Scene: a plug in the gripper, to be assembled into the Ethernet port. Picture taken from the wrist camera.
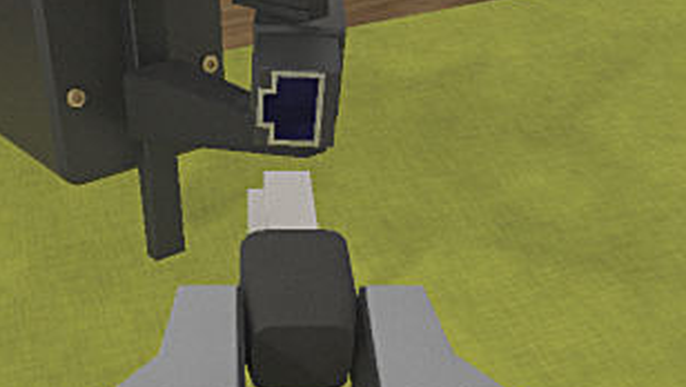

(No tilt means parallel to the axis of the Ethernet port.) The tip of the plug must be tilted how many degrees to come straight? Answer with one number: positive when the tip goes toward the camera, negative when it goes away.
-7°
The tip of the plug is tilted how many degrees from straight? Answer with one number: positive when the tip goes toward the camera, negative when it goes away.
+7°
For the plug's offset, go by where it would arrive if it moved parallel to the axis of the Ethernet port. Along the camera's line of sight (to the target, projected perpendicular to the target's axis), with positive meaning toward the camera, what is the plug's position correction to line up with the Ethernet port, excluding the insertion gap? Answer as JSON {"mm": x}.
{"mm": 2.8}
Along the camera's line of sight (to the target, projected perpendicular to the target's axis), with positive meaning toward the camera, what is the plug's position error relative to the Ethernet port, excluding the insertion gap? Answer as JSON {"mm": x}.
{"mm": -2.8}
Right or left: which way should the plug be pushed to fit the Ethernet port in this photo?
It should be pushed to the right.
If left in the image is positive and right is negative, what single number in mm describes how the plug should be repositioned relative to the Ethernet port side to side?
-1.5 mm
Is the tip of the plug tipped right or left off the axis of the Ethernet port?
Left
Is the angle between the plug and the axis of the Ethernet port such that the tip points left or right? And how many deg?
5° left
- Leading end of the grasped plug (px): (284, 201)
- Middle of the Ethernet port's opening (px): (296, 109)
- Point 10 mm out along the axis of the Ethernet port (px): (295, 135)
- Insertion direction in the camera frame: [0.09, -0.56, 0.82]
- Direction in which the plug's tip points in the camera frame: [0.00, -0.66, 0.75]
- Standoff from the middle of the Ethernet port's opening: 26.9 mm
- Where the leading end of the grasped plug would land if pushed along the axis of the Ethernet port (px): (287, 123)
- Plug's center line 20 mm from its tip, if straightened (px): (281, 277)
